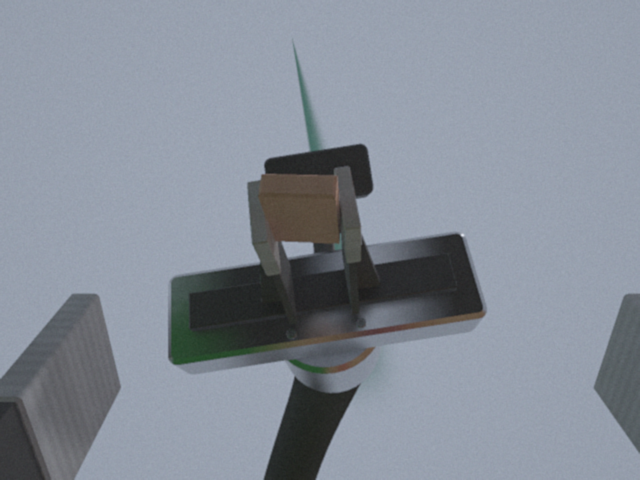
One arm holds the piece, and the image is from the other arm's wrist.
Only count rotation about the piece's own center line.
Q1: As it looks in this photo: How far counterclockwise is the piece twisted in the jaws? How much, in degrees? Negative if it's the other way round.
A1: -12
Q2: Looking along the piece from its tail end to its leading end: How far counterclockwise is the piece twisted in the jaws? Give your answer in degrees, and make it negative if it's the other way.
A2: 12
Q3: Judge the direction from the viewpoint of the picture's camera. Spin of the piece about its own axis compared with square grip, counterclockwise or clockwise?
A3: clockwise
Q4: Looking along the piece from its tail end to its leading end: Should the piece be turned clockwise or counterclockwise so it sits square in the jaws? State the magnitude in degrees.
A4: clockwise, 12 degrees
